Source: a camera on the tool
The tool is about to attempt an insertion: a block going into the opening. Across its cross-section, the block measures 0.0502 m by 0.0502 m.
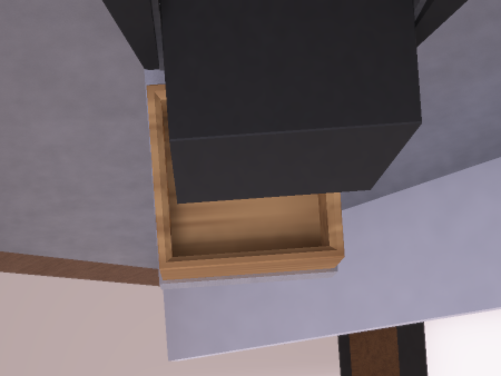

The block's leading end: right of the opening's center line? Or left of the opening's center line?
right

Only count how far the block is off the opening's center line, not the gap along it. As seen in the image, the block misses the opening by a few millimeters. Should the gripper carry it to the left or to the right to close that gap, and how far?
To the left, 2.1 mm

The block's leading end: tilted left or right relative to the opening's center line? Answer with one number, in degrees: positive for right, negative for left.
0.1

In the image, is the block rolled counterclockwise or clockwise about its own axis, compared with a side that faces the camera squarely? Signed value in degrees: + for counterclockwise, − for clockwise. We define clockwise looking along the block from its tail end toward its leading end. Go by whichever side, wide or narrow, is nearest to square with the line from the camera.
15.8

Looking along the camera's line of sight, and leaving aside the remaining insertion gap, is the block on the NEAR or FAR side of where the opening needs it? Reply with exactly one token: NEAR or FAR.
FAR

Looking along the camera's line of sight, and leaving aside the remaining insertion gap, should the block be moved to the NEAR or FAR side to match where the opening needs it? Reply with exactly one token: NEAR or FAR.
NEAR
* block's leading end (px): (266, 101)
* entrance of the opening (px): (245, 170)
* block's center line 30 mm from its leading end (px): (280, 33)
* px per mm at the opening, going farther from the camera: 3.1
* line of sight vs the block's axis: 26.1 deg
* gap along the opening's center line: 40.0 mm
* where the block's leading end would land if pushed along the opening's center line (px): (254, 160)
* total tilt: 0.1 deg
